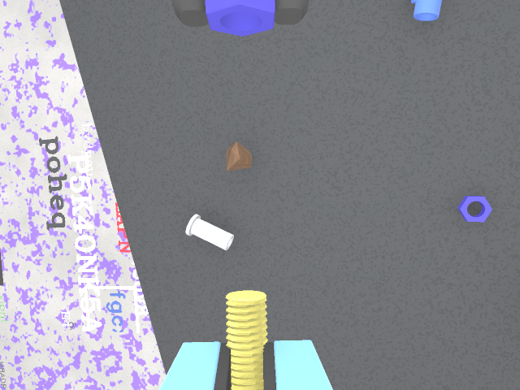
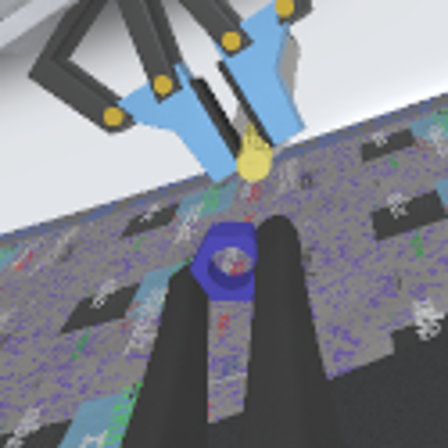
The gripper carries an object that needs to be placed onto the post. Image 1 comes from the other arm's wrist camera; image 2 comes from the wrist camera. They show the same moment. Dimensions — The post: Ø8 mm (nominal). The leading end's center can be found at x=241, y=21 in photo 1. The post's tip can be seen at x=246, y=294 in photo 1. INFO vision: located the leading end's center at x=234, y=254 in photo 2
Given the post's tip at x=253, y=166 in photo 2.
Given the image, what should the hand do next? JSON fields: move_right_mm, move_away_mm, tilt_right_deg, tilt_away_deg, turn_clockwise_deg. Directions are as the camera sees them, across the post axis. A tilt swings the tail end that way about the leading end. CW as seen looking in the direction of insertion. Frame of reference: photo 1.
{"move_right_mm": 0.0, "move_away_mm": 0.0, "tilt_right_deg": 0, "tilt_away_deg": 0, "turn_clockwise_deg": 0}
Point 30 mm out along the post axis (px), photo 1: x=243, y=137
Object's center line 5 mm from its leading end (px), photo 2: x=231, y=264
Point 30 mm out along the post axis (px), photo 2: x=243, y=211
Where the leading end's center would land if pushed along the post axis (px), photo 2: x=253, y=166
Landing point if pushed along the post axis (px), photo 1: x=246, y=294
